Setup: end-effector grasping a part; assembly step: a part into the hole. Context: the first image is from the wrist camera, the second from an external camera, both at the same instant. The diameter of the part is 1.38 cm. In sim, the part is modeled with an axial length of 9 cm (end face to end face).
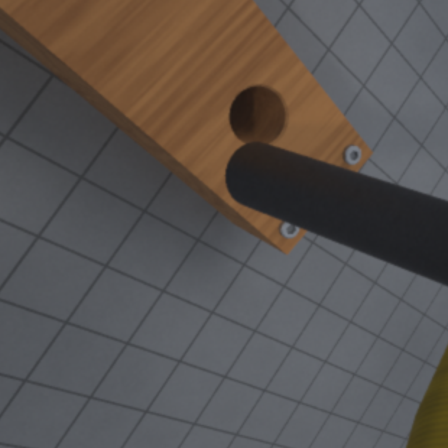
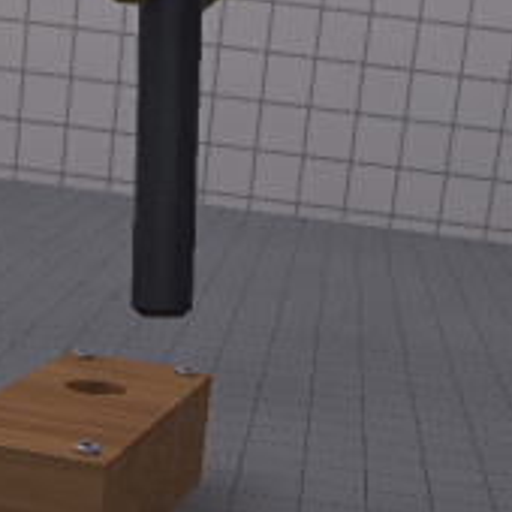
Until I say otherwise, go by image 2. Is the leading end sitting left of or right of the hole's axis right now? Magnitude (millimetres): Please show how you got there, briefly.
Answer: Leading end at (161, 315), hole at (96, 386)
Gap along the axis ≈ 19.7 mm
Pushed straight in, it lands at (152, 400)
Its miss has a component of 57.4 px right
Scale that way ≈ 4.39 px/mm
Offset = 57.4 / 4.39 = 13.1 mm
Answer: right, 13.1 mm
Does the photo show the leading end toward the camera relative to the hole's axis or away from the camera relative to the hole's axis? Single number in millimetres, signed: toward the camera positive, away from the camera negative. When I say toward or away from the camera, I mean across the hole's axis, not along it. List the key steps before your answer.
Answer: Image 2: leading end at (161, 315), hole at (96, 386)
Image 1: leading end at (249, 172), hole at (259, 117)
Let g be the gap along the axis, d the offset away from image 2's camera, and s the offset to the right in image 2
s ≈ 13.1 mm
In image 2 it looks 17.1 mm out along the axis: 0.97 g + 0.24 d = 17.1
In image 1 it looks 1.6 mm out along the axis: 0.52 g + 0.84 d - 0.14 s = 1.6
Solving: g = 19.6 mm, d = -8.1 mm
Answer: +8.1
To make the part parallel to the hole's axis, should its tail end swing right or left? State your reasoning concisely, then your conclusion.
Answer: Leading end at (161, 315)
50 mm back along its center line: (168, 86)
If it were straight, that would be at (185, 88)
The difference has a component of 17.2 px left
At about 4.64 px/mm, that's 17.2 / 4.64 = 3.7 mm
Its tail end leans asin(3.7 / 50) = 4° that way, so its leading end points right
Answer: right
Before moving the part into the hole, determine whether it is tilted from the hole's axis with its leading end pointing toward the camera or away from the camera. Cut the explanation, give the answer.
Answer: toward
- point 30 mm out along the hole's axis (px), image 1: (335, 147)
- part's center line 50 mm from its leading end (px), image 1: (429, 236)
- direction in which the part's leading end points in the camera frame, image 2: [-0.04, 0.98, 0.19]
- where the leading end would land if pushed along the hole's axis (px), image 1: (203, 150)
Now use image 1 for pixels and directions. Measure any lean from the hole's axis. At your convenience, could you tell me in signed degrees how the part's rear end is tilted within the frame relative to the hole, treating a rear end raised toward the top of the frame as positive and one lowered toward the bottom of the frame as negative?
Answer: +4°
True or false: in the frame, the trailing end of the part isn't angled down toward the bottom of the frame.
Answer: True
